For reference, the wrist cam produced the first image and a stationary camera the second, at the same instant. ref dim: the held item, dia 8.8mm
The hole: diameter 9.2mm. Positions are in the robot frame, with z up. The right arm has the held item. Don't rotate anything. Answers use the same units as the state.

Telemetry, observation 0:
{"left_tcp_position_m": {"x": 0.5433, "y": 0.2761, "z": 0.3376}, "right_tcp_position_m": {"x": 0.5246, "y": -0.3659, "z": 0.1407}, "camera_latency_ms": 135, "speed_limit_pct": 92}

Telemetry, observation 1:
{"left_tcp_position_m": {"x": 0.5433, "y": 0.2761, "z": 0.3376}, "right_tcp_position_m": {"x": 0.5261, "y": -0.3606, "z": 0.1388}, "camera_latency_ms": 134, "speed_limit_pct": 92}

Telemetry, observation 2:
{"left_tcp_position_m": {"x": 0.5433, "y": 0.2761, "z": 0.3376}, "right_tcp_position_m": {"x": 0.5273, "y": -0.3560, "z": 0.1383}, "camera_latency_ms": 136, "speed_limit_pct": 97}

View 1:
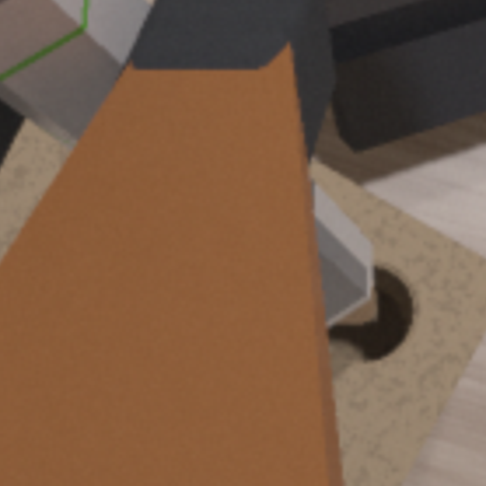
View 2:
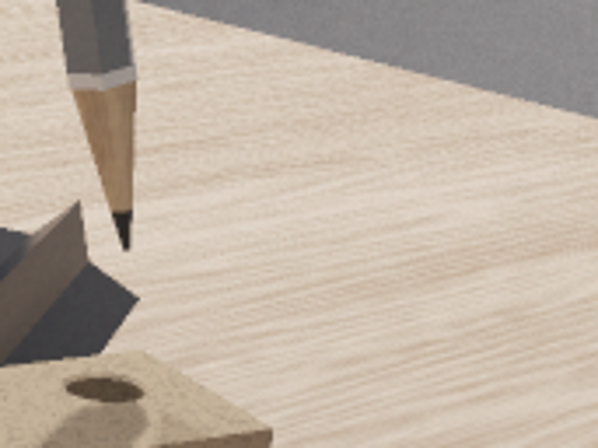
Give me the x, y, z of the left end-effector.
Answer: {"x": 0.5433, "y": 0.2761, "z": 0.3376}
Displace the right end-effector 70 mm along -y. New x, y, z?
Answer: {"x": 0.5273, "y": -0.4260, "z": 0.1383}
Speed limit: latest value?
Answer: 97%
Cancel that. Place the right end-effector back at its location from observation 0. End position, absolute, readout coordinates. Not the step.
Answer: {"x": 0.5246, "y": -0.3659, "z": 0.1407}
